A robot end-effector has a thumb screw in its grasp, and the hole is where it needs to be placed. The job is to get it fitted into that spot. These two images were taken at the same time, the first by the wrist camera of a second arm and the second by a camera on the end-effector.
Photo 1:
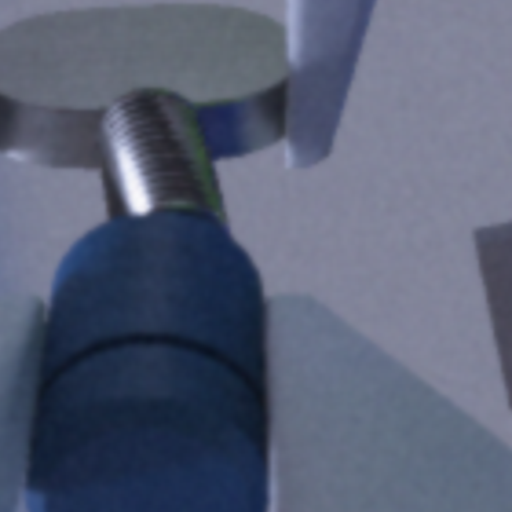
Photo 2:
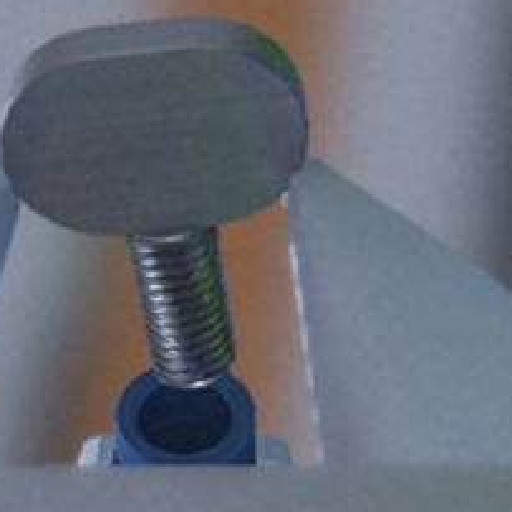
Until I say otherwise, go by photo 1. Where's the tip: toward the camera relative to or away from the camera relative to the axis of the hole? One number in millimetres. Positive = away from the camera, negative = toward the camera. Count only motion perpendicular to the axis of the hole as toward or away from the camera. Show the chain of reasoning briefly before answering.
Photo 1: tip at [175, 256], hole at [157, 298]
Photo 2: tip at [194, 359], hole at [184, 411]
Let g be the gap along the axis, d the offset away from photo 1's camera, and s the offset to the right in photo 1
s ≈ 1.2 mm
In photo 1 it looks 3.5 mm out along the axis: 0.58 g - 0.82 d + 0.01 s = 3.5
In photo 2 it looks 5.6 mm out along the axis: 0.68 g + 0.73 d + 0.03 s = 5.6
Solving: g = 7.2 mm, d = 0.9 mm
Answer: 0.9
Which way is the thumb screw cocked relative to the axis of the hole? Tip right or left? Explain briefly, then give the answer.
Tip at [175, 256]
30 mm back along its center line: [140, 87]
If it were straight, that would be at [182, 77]
The difference has a component of 41.2 px left
At about 10.59 px/mm, that's 41.2 / 10.59 = 3.9 mm
Its rear end leans asin(3.9 / 30) = 7° that way, so its tip points right
Answer: right
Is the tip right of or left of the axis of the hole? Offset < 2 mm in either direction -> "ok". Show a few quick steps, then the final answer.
Tip at [175, 256], hole at [157, 298]
Gap along the axis ≈ 7.2 mm
Pushed straight in, it lands at [173, 308]
Its miss has a component of 15.5 px right
Scale that way ≈ 12.95 px/mm
Offset = 15.5 / 12.95 = 1.2 mm
Answer: ok
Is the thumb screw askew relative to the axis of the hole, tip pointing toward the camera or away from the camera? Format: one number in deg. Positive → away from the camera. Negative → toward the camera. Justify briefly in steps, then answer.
Tip at [175, 256]
30 mm back along its center line: [140, 87]
If it were straight, that would be at [182, 77]
The difference has a component of 10.0 px away from the camera
At about 9.27 px/mm, that's 10.0 / 9.27 = 1.1 mm
Its rear end leans asin(1.1 / 30) = 2° that way, so its tip points toward the camera
Answer: -2
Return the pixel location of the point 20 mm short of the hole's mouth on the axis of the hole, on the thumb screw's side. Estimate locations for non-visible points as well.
[165, 164]
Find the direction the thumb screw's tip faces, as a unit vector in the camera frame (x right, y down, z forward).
[0.13, 0.44, -0.89]
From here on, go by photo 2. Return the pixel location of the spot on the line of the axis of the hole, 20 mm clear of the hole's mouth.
[183, 277]
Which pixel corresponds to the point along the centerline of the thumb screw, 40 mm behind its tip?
[141, 55]
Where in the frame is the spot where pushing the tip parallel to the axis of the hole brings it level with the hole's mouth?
[194, 405]
